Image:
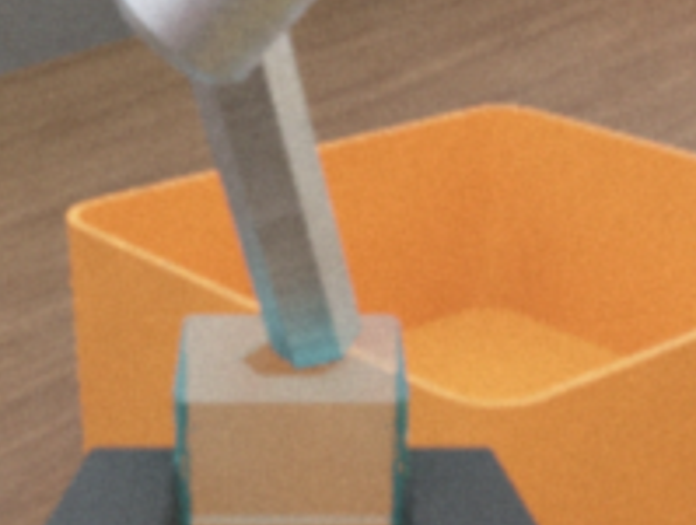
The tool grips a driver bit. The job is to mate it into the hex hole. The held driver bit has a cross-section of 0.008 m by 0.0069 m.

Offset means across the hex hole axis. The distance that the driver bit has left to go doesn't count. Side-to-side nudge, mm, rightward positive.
-2 mm
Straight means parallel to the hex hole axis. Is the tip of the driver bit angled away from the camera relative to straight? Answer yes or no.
yes
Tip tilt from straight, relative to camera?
11.8° away from the camera.
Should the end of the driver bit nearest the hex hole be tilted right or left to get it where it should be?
left
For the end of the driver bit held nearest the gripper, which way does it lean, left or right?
left
